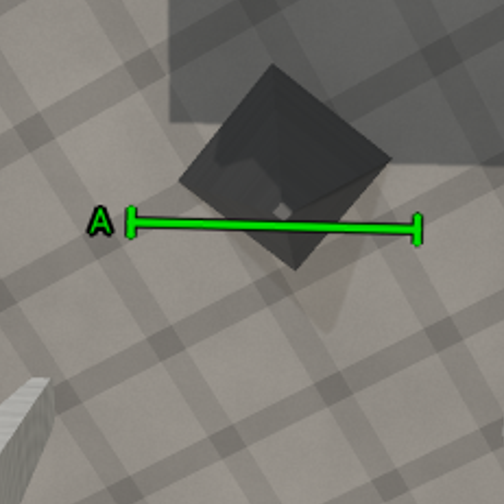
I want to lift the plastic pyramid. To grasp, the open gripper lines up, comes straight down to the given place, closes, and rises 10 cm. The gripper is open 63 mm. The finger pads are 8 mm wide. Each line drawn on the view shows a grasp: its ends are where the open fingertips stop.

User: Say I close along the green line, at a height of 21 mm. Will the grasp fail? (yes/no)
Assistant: yes
